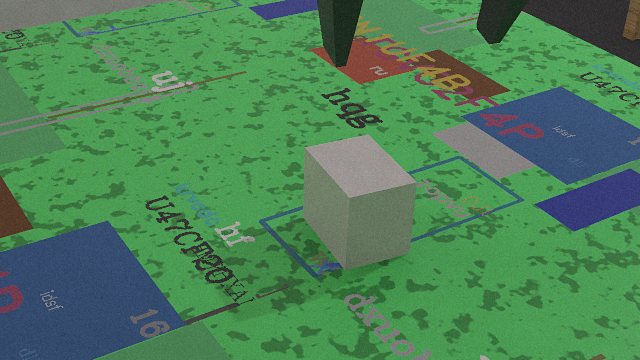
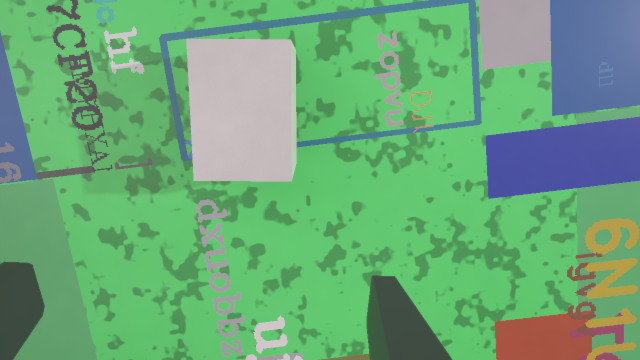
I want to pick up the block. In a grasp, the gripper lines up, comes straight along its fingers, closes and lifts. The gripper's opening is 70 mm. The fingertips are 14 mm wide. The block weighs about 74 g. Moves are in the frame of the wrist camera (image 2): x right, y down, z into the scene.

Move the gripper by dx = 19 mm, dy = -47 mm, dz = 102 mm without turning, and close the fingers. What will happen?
A finger hits the block on the way in.

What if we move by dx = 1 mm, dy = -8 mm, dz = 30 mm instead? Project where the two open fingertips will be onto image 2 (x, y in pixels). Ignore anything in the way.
(111, 230) and (362, 239)

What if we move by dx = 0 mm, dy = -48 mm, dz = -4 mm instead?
(26, 52) and (371, 68)

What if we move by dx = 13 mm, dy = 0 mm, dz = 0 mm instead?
(98, 285) and (427, 297)
